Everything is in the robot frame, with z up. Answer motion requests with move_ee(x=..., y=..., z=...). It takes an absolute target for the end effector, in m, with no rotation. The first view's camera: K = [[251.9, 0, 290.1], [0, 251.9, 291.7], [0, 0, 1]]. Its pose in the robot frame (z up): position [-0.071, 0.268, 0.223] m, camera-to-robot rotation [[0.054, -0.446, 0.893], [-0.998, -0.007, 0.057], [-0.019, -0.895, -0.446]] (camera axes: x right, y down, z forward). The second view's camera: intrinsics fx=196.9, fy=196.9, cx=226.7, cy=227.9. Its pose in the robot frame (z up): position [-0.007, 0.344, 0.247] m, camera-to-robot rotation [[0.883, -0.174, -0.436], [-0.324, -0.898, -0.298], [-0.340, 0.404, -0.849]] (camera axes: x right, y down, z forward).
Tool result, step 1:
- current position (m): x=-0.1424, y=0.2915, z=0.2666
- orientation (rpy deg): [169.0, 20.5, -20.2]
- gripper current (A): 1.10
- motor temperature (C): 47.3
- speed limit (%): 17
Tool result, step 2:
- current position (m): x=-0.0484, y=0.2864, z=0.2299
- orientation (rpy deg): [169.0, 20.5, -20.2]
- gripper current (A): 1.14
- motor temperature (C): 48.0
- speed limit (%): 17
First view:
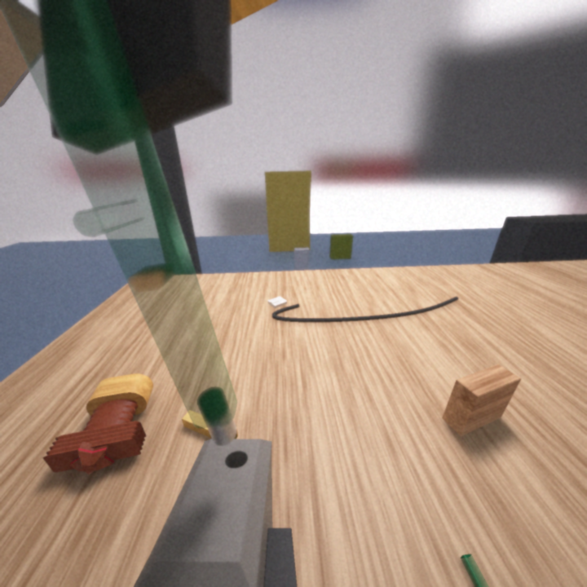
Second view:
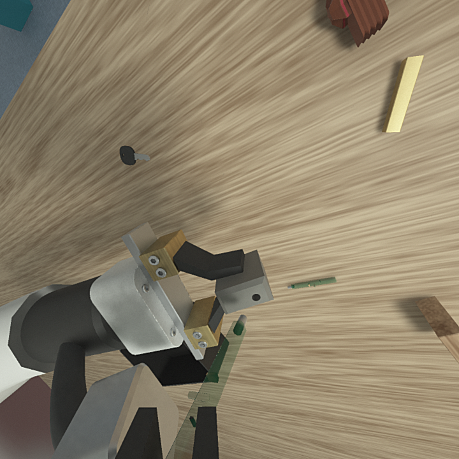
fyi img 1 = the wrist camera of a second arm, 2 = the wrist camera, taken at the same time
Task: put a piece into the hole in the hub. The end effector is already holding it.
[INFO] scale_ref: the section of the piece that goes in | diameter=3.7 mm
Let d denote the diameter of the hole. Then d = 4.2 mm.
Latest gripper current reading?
1.14 A
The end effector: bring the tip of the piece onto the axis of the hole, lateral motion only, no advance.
move_ee(x=-0.0415, y=0.2869, z=0.2274)
